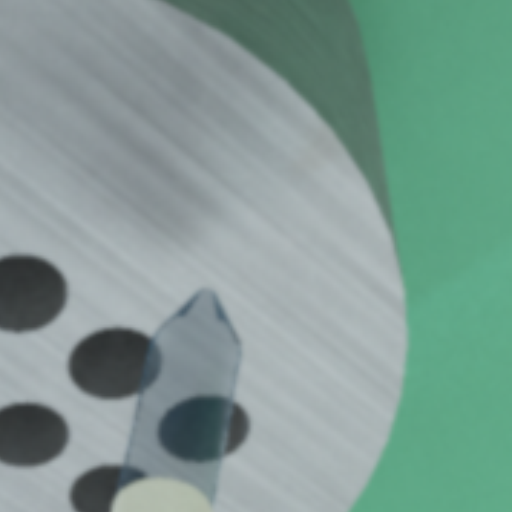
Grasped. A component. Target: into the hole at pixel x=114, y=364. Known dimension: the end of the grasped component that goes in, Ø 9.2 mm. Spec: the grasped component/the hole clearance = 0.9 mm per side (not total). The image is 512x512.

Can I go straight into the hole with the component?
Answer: Not yet. Tilt the component's tail end 9 degrees right, pivoting on its tip. Move the component 10.1 mm left and 15.8 mm away from the camera. Then guide it straight in.

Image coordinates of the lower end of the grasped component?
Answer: [206, 296]

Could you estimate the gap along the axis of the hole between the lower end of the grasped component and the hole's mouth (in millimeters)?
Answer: 9.0 mm

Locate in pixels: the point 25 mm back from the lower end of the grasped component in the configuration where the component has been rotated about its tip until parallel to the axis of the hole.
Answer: [213, 463]

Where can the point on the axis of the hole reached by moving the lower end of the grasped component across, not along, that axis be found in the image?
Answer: [114, 416]

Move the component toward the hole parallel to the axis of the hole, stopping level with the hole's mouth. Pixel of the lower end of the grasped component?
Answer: [203, 243]
